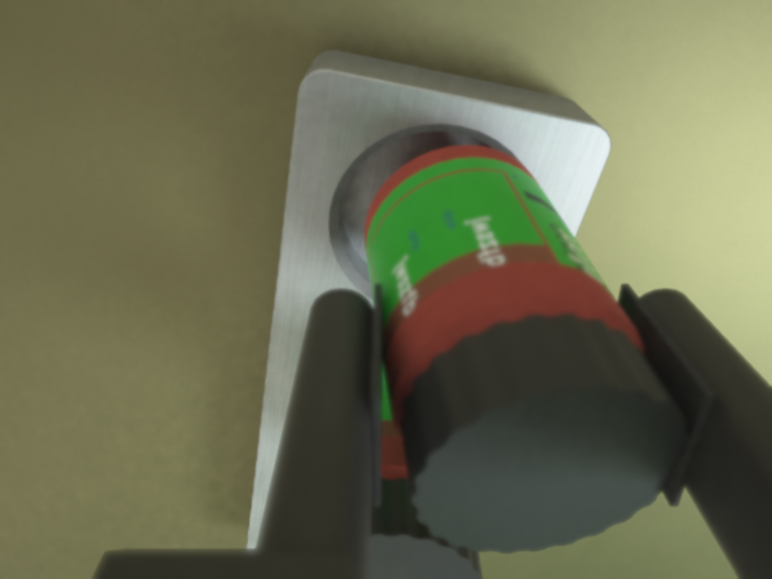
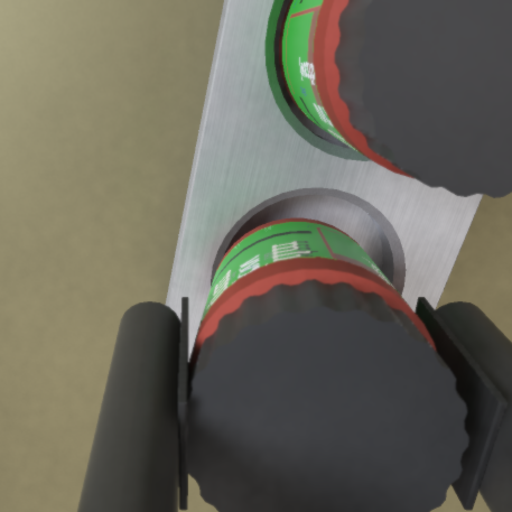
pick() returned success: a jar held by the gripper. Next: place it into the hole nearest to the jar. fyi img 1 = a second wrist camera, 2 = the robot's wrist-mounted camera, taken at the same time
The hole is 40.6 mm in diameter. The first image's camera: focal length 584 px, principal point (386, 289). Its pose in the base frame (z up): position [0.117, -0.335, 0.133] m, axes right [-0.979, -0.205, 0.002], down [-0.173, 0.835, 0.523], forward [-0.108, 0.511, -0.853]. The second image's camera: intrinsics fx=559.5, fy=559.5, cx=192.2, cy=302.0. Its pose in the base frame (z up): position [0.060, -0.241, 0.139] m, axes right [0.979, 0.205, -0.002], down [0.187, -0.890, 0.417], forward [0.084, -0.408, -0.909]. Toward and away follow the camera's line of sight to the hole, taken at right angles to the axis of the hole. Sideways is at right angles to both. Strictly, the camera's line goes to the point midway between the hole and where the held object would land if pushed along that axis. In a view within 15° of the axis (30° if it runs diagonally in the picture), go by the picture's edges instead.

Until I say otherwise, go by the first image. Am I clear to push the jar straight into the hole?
No. Tilt the jar's tail end 5° left and 8° toward the camera, pivoting on its leading end. Shift the jar 4 mm left and 1 mm away from the camera. Then slide it straight in.
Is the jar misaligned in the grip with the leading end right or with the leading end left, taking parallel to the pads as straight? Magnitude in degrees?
Left, 7°
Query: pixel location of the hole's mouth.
(433, 228)
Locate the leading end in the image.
(452, 225)
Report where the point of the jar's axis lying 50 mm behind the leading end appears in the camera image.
(525, 416)
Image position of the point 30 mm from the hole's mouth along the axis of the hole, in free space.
(446, 306)
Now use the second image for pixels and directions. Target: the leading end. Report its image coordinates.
(293, 297)
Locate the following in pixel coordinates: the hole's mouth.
(307, 284)
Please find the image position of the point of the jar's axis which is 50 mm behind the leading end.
(312, 401)
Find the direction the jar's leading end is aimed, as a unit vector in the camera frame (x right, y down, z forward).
[0.11, -0.30, 0.95]
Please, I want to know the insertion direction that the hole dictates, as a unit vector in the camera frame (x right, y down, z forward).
[0.00, -0.42, 0.91]
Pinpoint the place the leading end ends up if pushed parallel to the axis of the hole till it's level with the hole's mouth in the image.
(291, 292)
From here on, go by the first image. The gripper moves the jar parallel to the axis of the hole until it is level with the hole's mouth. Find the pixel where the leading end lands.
(451, 219)
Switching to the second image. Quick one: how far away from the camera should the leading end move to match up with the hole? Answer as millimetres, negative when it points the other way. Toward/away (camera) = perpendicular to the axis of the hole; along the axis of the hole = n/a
0
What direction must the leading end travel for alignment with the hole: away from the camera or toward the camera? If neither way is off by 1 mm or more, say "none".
none
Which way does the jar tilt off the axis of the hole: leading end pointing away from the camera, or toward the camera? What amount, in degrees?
Away, 9°
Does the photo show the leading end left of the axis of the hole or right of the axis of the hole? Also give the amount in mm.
Left, 4 mm
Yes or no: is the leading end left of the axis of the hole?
Yes
